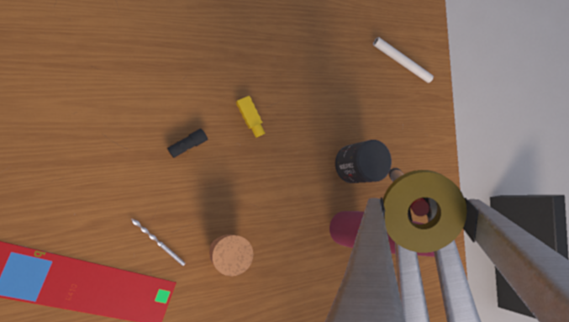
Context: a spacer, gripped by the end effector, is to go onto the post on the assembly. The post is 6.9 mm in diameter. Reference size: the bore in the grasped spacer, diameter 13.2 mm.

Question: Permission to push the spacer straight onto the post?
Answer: Yes. It's lined up and straight, so slide it straight on.
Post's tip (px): (420, 208)
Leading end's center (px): (420, 208)
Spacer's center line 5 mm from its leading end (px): (422, 211)
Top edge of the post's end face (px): (421, 200)
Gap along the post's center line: 0.2 mm
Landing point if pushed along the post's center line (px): (420, 208)
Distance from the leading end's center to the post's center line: 0.0 mm
